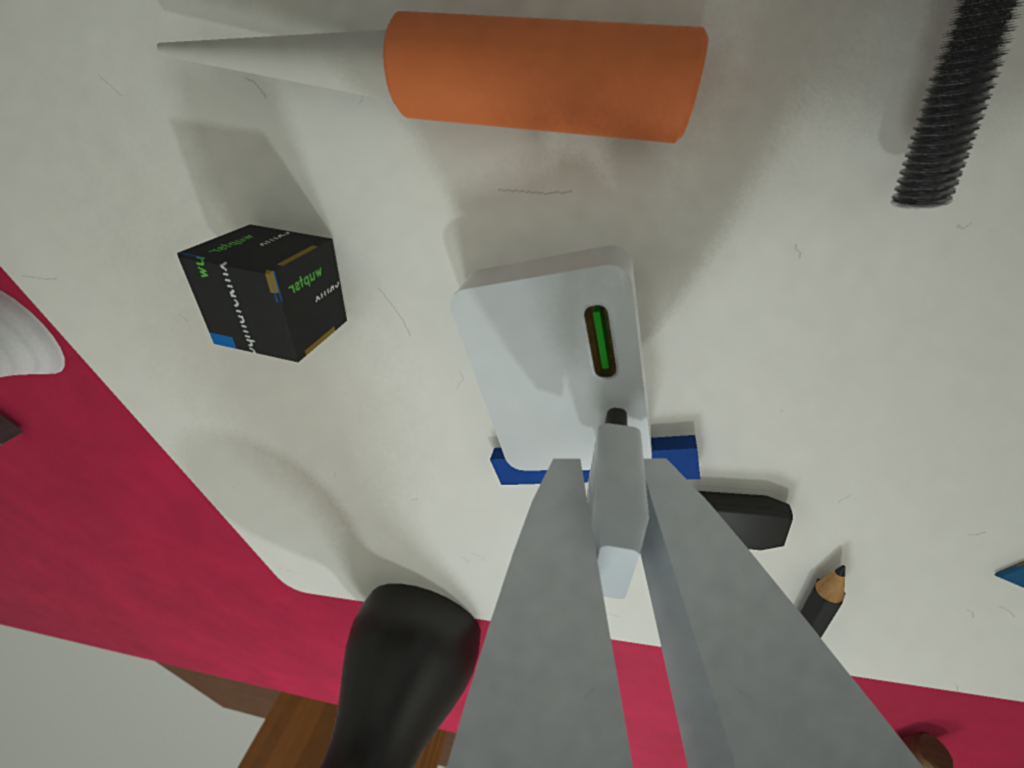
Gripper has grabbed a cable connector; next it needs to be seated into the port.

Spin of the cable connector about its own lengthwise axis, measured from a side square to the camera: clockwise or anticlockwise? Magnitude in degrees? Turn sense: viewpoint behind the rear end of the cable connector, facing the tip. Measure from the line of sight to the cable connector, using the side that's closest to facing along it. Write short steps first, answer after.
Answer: Across its tip, its midline runs from (602, 434) to (622, 437)
Square to the camera, that would run from (602, 435) to (622, 435)
So it's rolled about 9° clockwise
Final answer: Clockwise, 9 degrees

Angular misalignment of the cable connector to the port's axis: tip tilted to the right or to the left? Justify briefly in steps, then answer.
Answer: Tip at (612, 435)
30 mm back along its center line: (613, 534)
If it were straight, that would be at (605, 535)
The difference has a component of 7.3 px to the right
At about 5.12 px/mm, that's 7.3 / 5.12 = 1.4 mm
Its rear end leans asin(1.4 / 30) = 3° that way, so its tip points to the left
Final answer: Left

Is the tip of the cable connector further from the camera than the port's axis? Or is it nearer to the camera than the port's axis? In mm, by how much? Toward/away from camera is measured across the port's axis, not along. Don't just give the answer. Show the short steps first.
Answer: Tip at (612, 435), port at (600, 343)
Gap along the axis ≈ 2.5 mm
Pushed straight in, it lands at (612, 429)
Its miss has a component of 84.4 px further from the camera
Scale that way ≈ 3.27 px/mm
Offset = 84.4 / 3.27 = 25.8 mm
Final answer: Further, 25.8 mm

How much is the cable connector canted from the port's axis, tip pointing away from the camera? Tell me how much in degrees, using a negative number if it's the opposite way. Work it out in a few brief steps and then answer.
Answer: If it were straight, the cable connector would be seen about 42° from end-on
It's seen about 41° from end-on
Its rear end leans 42 - 41 = 1° nearer to the camera, so its tip points further from the camera
Final answer: +1

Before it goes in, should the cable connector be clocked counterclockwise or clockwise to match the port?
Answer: counterclockwise

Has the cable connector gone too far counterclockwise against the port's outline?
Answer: No

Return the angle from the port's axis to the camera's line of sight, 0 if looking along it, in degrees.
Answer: 30 degrees

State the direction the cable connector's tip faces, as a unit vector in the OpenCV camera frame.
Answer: [0.19, -0.57, 0.80]
